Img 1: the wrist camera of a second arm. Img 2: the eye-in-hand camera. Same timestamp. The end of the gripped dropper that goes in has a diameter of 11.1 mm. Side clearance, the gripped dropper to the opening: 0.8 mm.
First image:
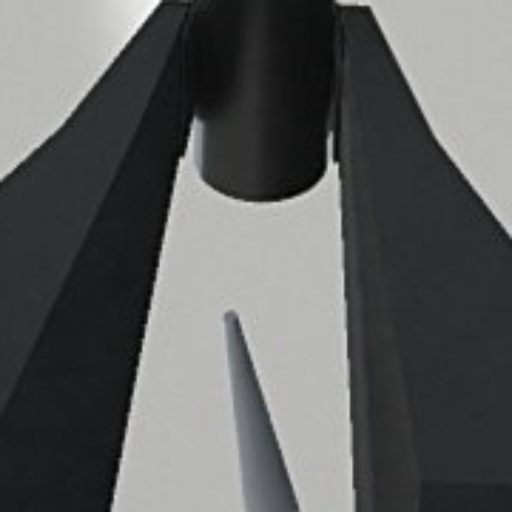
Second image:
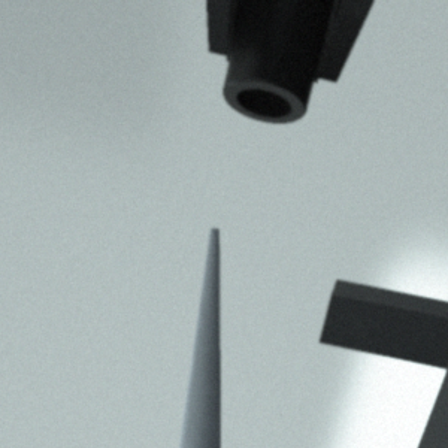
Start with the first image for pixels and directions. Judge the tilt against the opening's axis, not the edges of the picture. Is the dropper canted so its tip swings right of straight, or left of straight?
Left
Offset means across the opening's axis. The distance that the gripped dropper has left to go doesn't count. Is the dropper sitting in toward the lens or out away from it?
in
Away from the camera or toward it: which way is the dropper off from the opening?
toward
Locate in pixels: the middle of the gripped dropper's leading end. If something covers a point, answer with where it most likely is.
(230, 316)
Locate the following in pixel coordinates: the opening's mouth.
(261, 161)
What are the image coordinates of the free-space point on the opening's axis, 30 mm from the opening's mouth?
(258, 322)
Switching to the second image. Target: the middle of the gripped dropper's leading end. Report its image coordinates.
(214, 229)
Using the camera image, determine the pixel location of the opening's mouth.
(263, 103)
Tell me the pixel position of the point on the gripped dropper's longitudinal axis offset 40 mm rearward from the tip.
(202, 408)
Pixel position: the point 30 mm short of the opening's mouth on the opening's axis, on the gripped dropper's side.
(230, 246)
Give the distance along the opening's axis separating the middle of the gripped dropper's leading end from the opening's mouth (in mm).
27 mm
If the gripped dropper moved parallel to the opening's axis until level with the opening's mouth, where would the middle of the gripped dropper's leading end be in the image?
(245, 96)
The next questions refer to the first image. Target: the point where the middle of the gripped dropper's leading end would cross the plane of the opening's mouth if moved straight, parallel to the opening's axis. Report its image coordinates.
(231, 166)
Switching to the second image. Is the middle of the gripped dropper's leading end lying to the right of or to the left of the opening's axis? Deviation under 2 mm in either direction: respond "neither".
left
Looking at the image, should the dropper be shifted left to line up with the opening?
No
